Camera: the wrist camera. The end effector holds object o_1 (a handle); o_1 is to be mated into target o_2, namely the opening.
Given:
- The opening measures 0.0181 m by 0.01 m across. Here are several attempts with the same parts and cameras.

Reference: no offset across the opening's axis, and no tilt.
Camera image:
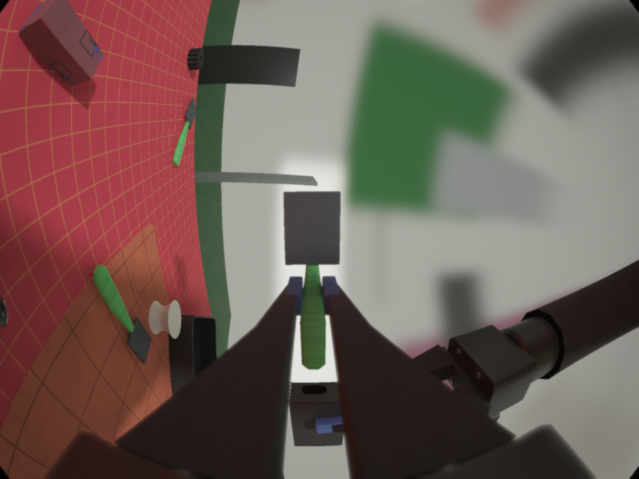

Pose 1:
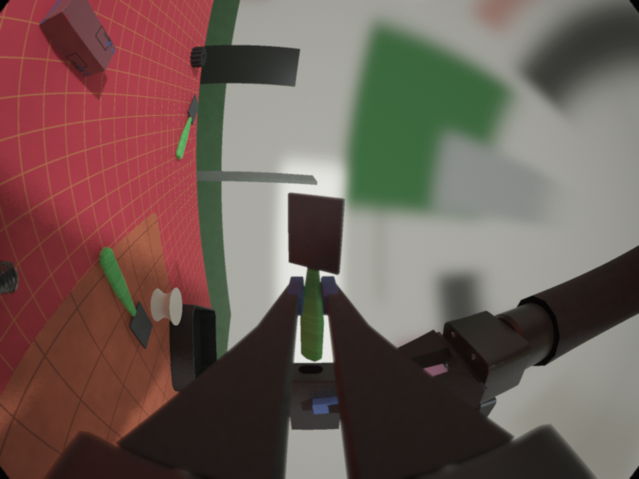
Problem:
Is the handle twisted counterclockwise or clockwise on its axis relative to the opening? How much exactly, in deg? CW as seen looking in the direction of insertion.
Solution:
clockwise, 27 deg
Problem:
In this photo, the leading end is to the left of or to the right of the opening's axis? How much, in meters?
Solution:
right, 0.0007 m
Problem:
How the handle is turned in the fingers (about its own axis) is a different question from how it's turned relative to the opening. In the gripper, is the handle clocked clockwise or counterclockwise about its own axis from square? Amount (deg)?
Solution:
clockwise, 27 deg
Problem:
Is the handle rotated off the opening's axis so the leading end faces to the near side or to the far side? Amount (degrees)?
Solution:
far side, 11 deg
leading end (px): [311, 358]
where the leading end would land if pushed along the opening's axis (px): [311, 369]
